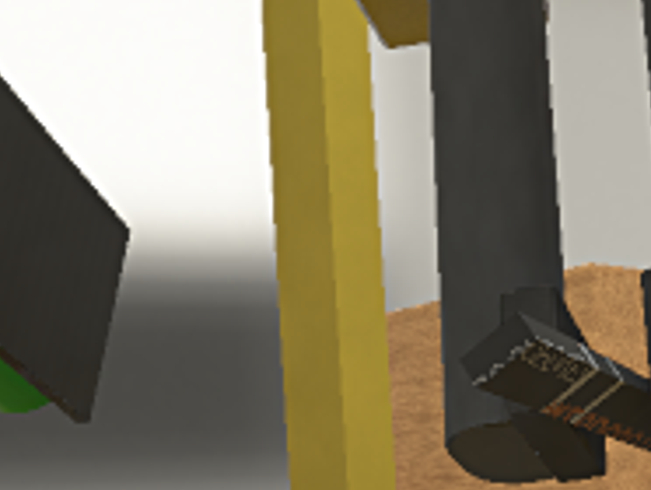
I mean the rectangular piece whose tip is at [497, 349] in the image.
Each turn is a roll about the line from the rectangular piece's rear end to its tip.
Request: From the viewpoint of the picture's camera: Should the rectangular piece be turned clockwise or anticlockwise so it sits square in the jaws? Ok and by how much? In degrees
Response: clockwise, 27.6 deg
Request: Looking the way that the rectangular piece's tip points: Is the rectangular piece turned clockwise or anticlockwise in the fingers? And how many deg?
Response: clockwise, 27.6 deg
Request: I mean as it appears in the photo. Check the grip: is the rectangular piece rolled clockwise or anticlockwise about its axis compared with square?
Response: anticlockwise
